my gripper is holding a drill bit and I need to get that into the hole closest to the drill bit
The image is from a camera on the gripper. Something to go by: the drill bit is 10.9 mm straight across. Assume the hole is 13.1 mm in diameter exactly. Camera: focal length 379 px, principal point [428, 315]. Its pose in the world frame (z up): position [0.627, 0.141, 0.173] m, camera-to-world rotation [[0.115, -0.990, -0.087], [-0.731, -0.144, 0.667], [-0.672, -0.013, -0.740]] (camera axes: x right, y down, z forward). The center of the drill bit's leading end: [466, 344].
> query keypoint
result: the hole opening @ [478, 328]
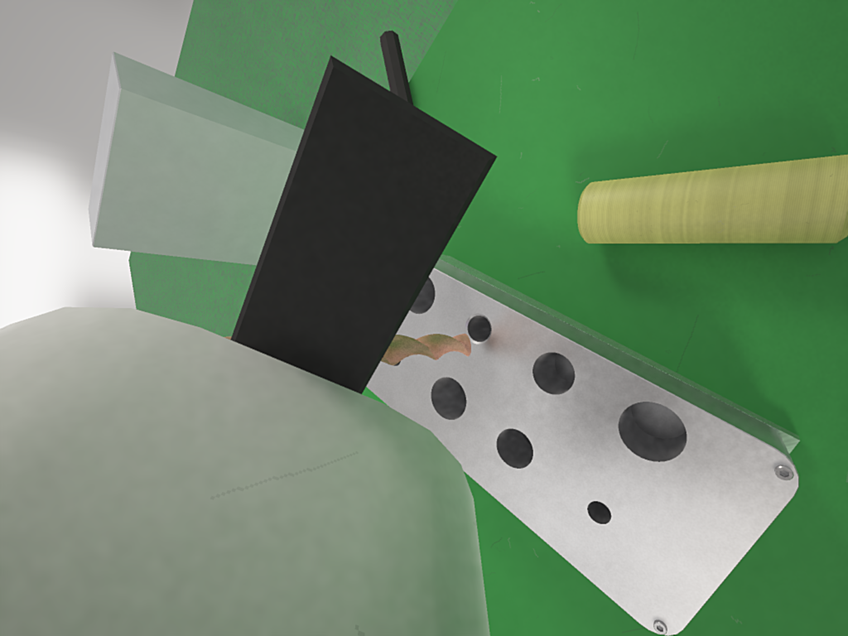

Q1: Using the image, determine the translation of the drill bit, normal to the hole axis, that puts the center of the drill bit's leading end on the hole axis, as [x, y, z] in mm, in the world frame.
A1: [6.9, 0.6, 0.3]

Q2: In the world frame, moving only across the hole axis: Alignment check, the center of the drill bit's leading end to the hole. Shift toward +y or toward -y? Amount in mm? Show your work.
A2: Move toward the bottom of the picture ≈ -6.7 mm, along [-0.95, -0.30, -0.06]
Move away from the viewer ≈ -1.5 mm, along [-0.30, 0.95, 0.08]
y: -6.7 × -0.3 + -1.5 × 0.95 = 0.6 mm
=> +y, 0.6 mm

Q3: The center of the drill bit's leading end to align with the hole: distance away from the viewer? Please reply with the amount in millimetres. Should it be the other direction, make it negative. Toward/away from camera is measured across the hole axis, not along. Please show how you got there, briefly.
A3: Leading end at [466, 344], hole at [478, 328]
Gap along the axis ≈ 10.3 mm
Pushed straight in, it lands at [477, 342]
Its miss has a component of 2.7 px away from the viewer
Scale that way ≈ 1.78 px/mm
Offset = 2.7 / 1.78 = 1.5 mm
=> -1.5

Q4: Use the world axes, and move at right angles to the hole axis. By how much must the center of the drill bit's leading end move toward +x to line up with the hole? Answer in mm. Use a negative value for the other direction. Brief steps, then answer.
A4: Move toward the bottom of the picture ≈ -6.7 mm, along [-0.95, -0.30, -0.06]
Move away from the viewer ≈ -1.5 mm, along [-0.30, 0.95, 0.08]
x: -6.7 × -0.95 + -1.5 × -0.3 = 6.8 mm
=> 6.8

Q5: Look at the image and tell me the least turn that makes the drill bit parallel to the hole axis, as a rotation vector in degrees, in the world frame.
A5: [-2, -4, 0]

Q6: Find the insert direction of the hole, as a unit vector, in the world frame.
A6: [0.03, 0.09, -0.99]

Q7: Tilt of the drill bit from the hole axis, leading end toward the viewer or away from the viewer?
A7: Away

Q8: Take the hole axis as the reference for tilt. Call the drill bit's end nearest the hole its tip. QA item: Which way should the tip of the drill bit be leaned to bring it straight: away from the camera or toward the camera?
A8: The tip should be leaned 3° toward the camera.

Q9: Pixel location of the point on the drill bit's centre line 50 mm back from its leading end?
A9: [399, 349]

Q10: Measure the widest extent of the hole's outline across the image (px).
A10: 27 px

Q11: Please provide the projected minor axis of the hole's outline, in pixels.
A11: 23 px

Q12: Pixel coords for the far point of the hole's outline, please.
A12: [466, 330]

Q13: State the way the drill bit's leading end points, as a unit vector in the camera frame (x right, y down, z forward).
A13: [0.56, 0.03, 0.82]

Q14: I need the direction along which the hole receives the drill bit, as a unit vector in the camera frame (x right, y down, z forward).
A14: [0.60, -0.03, 0.80]

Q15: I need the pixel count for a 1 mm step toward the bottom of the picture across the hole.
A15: 2.1

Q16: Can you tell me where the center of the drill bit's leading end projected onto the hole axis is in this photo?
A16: [466, 330]

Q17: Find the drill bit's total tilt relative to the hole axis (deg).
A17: 5°
